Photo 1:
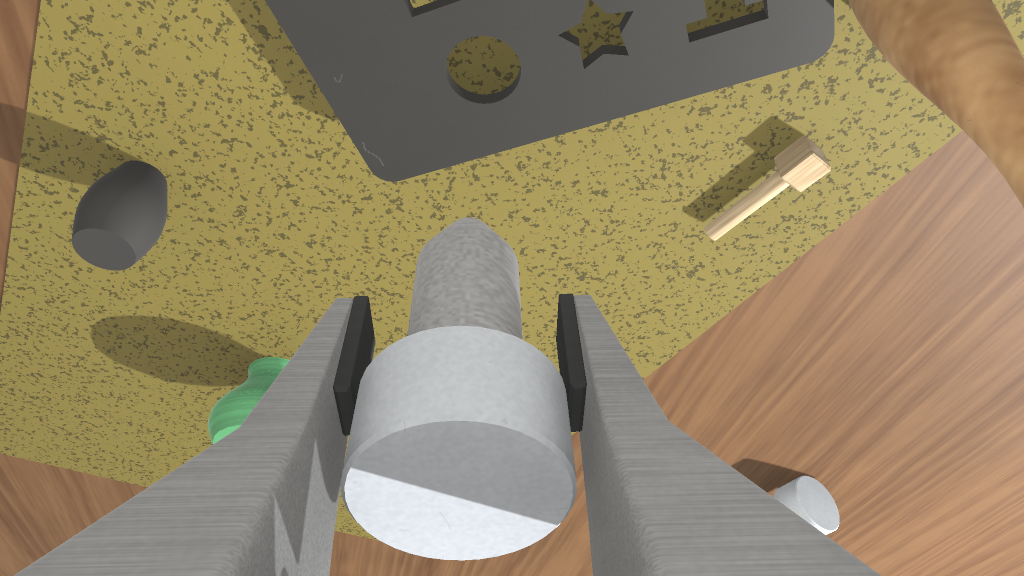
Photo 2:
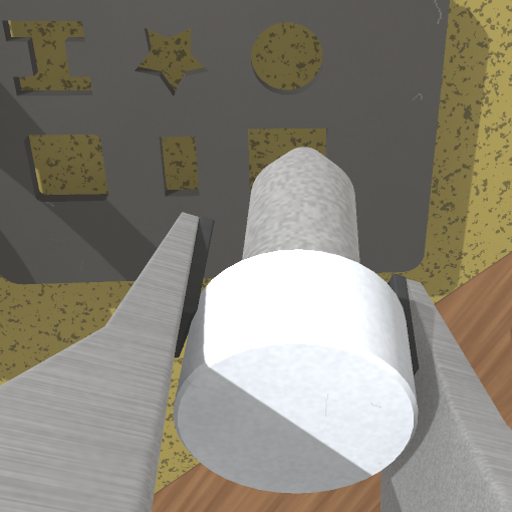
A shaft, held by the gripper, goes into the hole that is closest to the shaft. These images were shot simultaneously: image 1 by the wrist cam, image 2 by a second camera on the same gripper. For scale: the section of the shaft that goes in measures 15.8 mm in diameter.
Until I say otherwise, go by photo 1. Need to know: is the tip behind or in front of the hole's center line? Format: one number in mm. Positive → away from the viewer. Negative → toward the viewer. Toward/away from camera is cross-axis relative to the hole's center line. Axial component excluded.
-2
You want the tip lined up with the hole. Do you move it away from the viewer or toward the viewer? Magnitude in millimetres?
Away, 2 mm
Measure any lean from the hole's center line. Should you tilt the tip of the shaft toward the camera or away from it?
toward
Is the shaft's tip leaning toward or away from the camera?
It's leaning away from the camera.
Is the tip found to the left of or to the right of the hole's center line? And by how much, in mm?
Left, 1 mm
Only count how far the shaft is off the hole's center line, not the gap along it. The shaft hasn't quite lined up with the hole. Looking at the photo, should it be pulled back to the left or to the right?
It should be pulled back to the right.
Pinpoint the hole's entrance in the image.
(483, 71)
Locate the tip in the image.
(469, 235)
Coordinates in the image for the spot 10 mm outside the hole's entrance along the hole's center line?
(482, 96)
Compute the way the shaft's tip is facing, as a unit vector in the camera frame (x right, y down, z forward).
[-0.03, -0.61, 0.79]
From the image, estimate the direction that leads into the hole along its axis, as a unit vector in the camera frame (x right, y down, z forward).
[0.00, -0.74, 0.67]
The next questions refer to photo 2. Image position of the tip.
(304, 166)
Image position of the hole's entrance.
(287, 59)
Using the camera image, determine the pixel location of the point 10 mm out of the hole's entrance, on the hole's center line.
(289, 72)
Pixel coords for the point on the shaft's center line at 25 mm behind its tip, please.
(301, 265)
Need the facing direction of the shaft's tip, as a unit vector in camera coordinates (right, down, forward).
[-0.03, -0.61, 0.79]
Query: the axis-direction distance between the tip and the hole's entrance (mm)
55 mm
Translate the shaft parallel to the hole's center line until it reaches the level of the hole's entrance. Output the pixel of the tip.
(288, 69)
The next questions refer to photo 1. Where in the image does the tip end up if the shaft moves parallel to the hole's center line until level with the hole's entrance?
(478, 62)
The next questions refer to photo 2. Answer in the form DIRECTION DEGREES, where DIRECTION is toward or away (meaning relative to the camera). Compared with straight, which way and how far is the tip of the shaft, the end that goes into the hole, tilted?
toward 8
